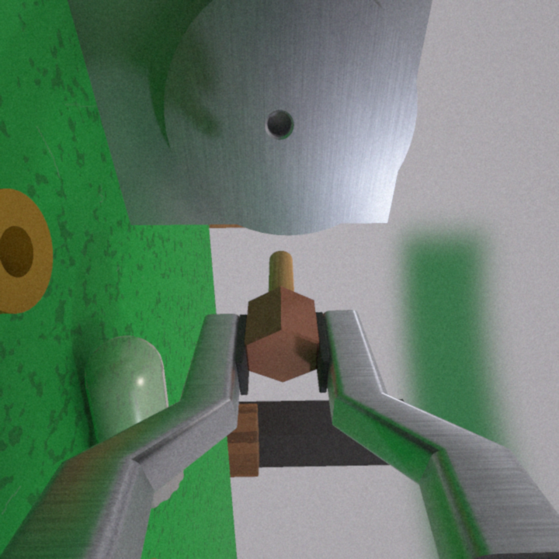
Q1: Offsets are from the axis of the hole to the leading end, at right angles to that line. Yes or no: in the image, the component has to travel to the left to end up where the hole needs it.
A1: No
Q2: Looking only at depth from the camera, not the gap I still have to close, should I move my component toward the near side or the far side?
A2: Toward the near side.
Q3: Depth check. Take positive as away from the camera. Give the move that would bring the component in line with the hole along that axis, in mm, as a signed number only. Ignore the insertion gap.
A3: -27.5
